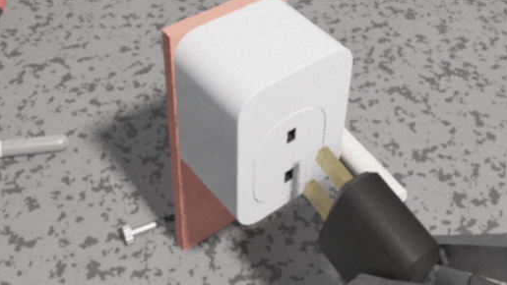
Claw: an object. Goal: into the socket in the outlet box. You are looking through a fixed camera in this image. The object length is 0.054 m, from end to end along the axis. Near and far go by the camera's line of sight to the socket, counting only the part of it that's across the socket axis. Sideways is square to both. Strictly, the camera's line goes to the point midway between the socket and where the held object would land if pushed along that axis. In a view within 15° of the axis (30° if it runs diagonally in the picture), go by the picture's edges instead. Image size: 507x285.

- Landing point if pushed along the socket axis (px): (296, 152)
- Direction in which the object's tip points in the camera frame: [-0.59, -0.64, 0.50]
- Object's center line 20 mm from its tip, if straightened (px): (350, 202)
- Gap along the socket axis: 10.0 mm
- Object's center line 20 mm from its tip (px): (347, 210)
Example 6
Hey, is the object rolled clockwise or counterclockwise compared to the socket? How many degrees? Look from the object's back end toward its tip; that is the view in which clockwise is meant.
1° clockwise
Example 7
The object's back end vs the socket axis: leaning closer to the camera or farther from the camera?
Farther
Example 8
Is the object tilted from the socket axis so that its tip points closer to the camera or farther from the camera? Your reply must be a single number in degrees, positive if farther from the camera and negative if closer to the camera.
-9
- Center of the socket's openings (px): (289, 156)
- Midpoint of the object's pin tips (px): (313, 168)
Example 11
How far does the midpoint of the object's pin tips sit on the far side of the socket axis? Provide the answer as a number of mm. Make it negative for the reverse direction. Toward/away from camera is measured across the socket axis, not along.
1.9
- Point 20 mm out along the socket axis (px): (325, 189)
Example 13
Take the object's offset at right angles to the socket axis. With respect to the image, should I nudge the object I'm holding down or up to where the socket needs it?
down
